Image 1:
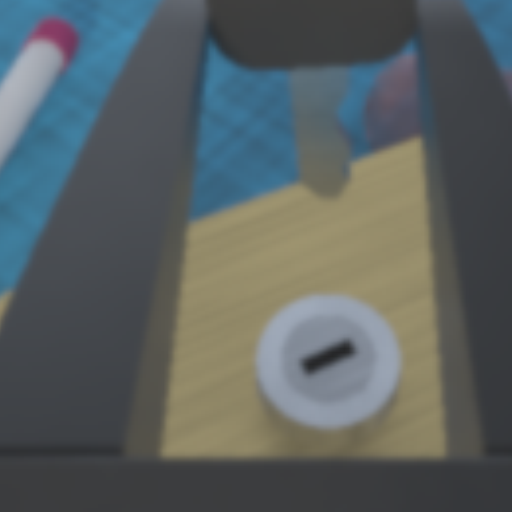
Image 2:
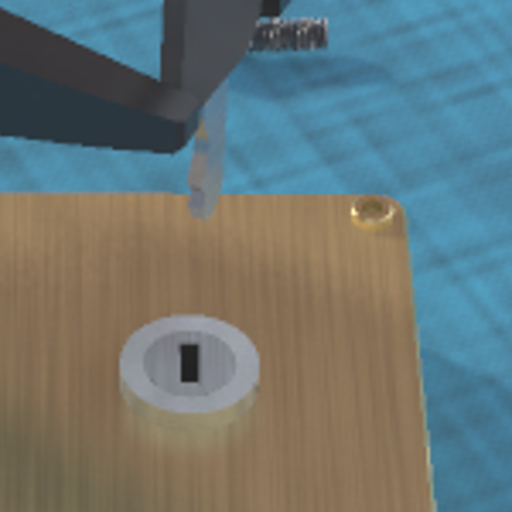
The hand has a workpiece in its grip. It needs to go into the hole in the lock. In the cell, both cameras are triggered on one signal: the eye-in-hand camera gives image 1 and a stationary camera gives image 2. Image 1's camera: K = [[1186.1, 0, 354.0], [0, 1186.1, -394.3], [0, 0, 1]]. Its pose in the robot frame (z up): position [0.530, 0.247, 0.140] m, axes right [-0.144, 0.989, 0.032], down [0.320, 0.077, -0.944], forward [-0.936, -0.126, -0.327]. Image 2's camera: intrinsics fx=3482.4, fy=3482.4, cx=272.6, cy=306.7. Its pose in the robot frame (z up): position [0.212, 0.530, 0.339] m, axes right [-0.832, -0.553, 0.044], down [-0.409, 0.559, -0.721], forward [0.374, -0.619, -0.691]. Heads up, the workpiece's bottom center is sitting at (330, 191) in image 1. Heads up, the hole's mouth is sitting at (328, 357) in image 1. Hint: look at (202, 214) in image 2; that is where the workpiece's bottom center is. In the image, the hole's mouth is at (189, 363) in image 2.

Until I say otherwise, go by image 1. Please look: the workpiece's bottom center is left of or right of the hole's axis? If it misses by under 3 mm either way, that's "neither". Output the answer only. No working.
neither
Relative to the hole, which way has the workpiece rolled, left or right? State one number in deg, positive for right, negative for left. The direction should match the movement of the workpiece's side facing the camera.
-26
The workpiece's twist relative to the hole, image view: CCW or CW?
CW
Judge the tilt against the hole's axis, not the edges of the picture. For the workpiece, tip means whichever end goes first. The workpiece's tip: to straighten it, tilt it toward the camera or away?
Toward, by 2°.
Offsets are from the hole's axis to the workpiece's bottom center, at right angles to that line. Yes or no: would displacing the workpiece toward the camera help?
Yes
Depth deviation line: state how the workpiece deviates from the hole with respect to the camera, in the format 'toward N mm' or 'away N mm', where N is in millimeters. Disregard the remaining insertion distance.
away 0.8 mm
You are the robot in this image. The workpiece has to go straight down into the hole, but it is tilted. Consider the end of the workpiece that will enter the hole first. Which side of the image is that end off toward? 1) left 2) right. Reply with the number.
2
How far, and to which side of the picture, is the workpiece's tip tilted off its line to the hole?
5° to the right
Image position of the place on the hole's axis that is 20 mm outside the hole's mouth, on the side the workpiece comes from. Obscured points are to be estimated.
(331, 248)
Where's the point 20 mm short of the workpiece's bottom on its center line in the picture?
(319, 74)
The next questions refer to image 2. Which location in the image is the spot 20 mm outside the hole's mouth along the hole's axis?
(193, 262)
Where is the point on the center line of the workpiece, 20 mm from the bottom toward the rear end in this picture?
(209, 96)
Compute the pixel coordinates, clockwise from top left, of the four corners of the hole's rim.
(179, 343), (198, 344), (200, 383), (180, 383)
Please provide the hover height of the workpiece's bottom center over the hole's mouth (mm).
29.1
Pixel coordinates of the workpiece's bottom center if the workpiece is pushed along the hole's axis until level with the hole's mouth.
(196, 363)
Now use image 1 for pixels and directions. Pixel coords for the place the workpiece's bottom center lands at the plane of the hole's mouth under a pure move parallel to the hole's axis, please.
(325, 351)
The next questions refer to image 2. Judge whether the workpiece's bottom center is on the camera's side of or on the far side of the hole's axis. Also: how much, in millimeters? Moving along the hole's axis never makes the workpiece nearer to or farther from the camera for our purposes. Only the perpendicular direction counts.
0.1 mm to the far side
